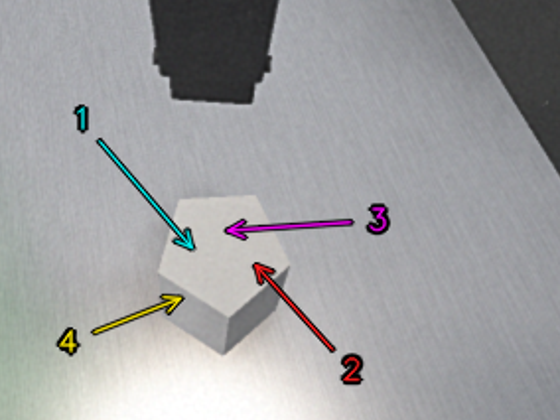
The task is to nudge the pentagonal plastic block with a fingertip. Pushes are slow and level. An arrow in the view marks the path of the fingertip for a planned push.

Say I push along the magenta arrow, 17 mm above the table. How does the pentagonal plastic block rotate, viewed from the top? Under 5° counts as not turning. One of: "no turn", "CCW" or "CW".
CCW
